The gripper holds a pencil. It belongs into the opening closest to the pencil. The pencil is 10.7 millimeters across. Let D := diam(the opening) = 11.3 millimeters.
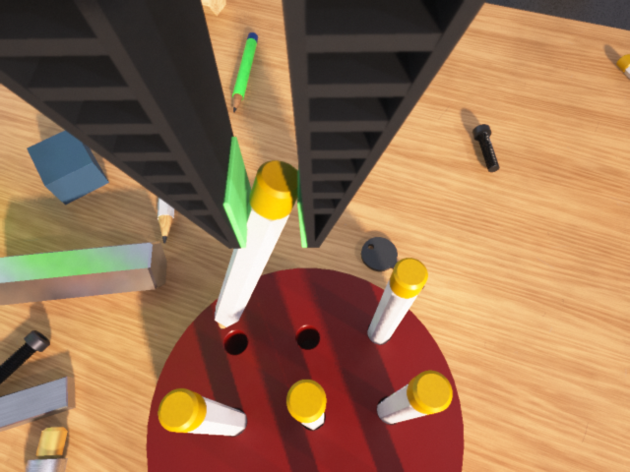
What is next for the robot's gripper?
Tilt the pencil's back end 19 degrees left and 4 degrees down in the image, pivoting on its lower end. Shift the pencil 3.3 mm right and 2.6 mm down in the image. Then slide it straight in.
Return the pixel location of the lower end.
(221, 328)
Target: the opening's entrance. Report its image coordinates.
(235, 342)
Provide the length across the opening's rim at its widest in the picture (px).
25 px
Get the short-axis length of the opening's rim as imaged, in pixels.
23 px
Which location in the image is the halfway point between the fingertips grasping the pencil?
(275, 216)
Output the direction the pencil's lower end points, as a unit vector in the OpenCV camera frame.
[-0.31, 0.50, 0.81]
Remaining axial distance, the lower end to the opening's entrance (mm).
17.3 mm
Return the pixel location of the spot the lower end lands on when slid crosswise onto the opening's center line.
(228, 333)
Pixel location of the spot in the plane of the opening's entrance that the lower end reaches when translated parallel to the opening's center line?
(229, 337)
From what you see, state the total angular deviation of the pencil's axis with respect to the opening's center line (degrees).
19 degrees
